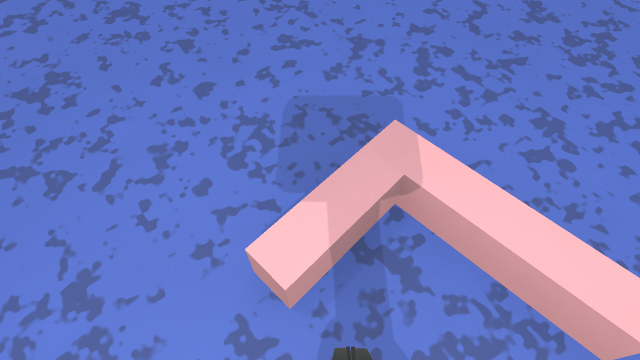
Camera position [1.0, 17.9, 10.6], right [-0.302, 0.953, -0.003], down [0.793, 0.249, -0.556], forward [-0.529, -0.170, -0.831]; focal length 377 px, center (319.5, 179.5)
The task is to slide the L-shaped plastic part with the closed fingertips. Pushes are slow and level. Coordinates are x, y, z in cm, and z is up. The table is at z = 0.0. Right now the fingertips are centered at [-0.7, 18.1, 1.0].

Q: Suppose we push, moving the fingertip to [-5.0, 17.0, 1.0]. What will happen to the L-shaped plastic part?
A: It slides, and turns clockwise by about 20° (seen from above).

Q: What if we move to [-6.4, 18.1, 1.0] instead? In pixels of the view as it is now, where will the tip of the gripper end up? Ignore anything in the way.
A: [397, 166]

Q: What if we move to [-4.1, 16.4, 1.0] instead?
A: [324, 211]
